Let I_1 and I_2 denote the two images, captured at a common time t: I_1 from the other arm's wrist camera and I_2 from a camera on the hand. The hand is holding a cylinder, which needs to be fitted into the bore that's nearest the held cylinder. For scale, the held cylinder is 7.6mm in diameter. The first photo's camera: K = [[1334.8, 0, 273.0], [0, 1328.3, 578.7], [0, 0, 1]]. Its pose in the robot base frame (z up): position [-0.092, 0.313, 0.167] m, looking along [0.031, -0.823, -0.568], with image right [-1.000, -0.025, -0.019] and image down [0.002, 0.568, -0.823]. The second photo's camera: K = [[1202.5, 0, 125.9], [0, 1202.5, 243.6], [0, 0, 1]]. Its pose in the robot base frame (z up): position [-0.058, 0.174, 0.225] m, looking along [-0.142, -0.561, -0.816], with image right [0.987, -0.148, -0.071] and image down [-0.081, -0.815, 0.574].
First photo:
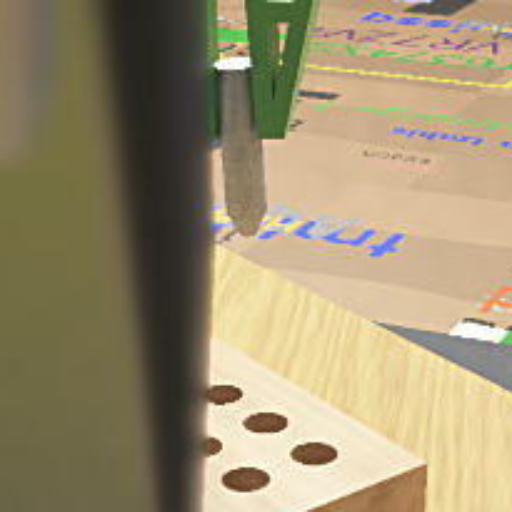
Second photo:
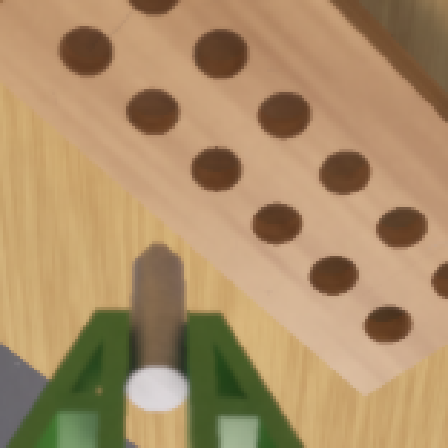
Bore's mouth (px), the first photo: (265,422)
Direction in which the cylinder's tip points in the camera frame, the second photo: [0.03, -0.58, 0.82]

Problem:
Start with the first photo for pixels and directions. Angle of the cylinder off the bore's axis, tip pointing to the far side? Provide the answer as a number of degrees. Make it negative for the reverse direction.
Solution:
0

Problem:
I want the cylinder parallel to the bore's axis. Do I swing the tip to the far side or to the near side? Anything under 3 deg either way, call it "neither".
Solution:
neither

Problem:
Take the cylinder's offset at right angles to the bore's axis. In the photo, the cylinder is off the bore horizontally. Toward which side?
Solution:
The left side

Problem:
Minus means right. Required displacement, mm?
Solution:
-2.3 mm
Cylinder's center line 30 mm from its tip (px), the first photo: (235,66)
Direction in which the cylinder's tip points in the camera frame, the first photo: [0.06, 0.83, 0.56]
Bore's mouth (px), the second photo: (153,112)
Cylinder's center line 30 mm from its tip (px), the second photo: (157,386)

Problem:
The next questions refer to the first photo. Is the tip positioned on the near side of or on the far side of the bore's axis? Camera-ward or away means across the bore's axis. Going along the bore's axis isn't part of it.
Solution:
Far side

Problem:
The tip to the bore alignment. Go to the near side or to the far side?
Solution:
Near side
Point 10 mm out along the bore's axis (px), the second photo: (150,141)
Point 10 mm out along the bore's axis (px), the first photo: (264,378)
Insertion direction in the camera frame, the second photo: [0.07, -0.57, 0.82]

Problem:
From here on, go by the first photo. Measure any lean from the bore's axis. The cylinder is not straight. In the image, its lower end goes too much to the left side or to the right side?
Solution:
right

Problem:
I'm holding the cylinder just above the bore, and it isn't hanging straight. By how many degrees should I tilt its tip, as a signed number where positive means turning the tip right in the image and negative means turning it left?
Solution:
-2°
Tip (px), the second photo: (158,251)
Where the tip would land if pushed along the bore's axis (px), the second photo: (169,123)
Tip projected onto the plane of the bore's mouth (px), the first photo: (254,417)
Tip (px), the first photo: (248,233)

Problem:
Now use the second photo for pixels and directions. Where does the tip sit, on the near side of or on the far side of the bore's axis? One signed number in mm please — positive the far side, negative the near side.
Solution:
1.9
